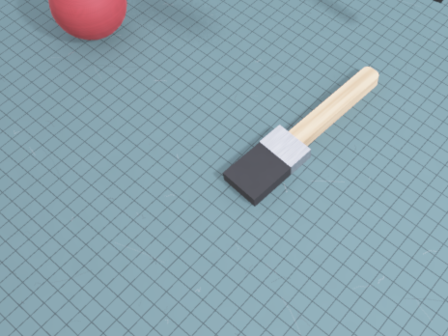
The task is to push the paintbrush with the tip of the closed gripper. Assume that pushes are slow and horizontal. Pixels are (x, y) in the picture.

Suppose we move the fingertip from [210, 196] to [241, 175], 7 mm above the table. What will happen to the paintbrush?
It slides along with almost no turn.
